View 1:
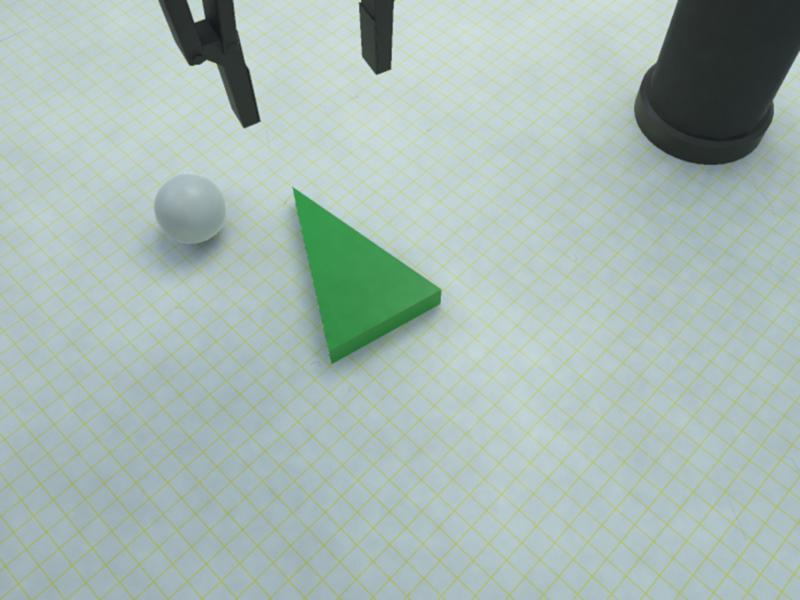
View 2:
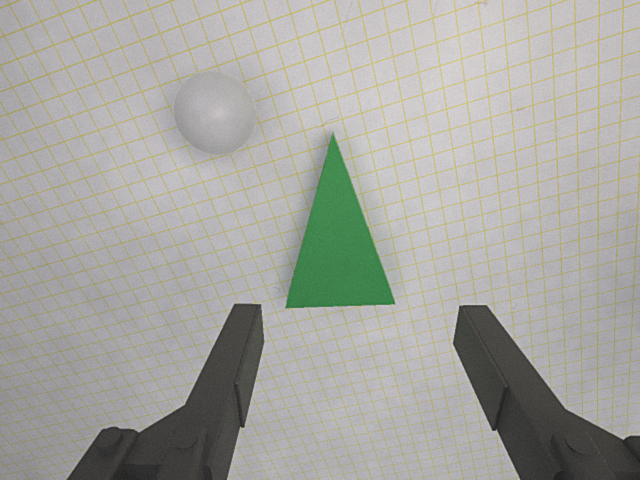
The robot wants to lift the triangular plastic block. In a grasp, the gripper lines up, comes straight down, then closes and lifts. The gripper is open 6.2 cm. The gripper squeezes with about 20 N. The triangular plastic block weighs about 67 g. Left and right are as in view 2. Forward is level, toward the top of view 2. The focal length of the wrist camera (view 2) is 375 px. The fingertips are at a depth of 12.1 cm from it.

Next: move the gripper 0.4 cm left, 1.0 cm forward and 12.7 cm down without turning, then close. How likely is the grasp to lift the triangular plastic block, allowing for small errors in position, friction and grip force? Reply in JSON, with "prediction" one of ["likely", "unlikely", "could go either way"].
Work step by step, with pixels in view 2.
Open fingertips: (287, 184) and (387, 184)
Their height above the table: 0.6 cm
Way in: clear.
The fingers overlap it by 1.1 cm from their tips.
Width at the pads: 2.5 cm
Once gripped, the pads press on it about 20° from head-on.
Weight: about 67 g
Center of mass: (337, 250), 4.5 cm horizontally from the middle of where it's gripped
The pads can hold that.
Answer: {"prediction": "likely"}

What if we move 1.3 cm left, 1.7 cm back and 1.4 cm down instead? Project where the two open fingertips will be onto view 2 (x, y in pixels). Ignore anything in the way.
(237, 337) and (402, 338)

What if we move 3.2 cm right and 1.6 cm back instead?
(359, 362) and (544, 363)
